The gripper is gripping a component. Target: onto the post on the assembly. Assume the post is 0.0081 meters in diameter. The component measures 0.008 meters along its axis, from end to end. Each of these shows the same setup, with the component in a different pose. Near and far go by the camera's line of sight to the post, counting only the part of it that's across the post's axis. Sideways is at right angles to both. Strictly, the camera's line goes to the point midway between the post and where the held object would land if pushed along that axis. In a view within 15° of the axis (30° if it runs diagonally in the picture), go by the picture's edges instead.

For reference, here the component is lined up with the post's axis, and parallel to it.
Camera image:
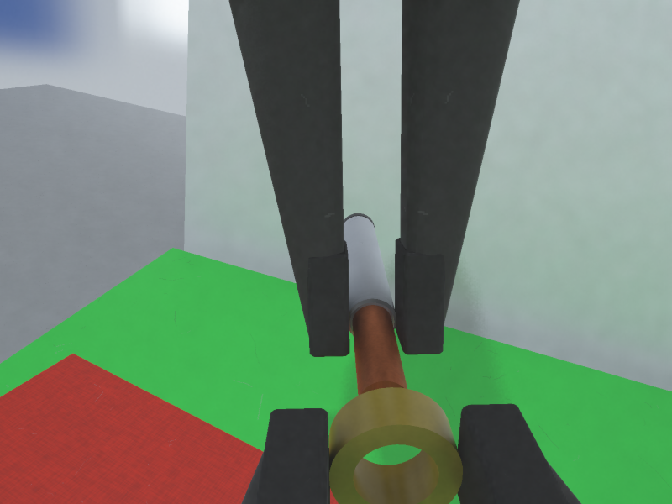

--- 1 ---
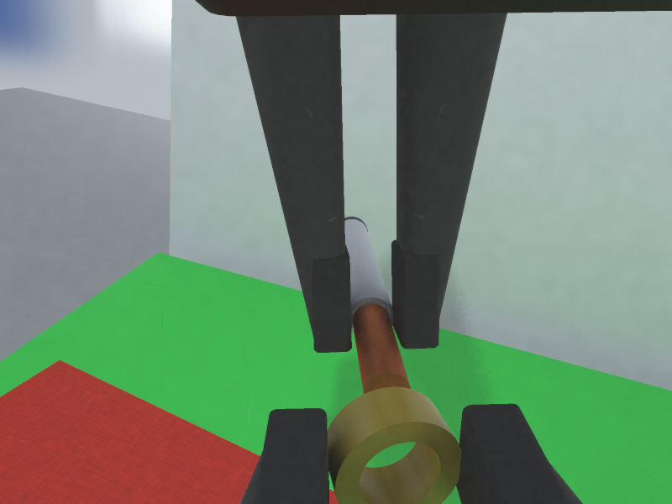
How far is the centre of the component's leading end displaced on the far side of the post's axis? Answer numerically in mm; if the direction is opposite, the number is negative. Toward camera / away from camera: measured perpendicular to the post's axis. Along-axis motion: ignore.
-3
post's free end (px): (387, 392)
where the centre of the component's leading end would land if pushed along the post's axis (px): (372, 381)
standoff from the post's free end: 13 mm

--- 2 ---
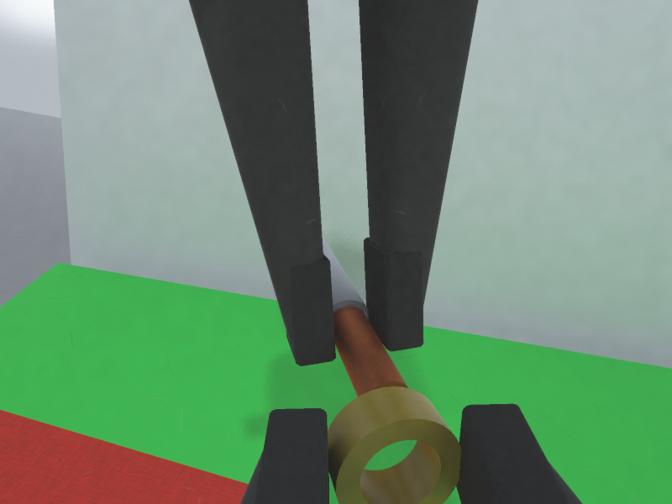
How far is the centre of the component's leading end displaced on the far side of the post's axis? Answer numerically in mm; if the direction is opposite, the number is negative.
-2
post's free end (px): (387, 402)
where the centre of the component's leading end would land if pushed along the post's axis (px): (366, 402)
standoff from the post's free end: 8 mm
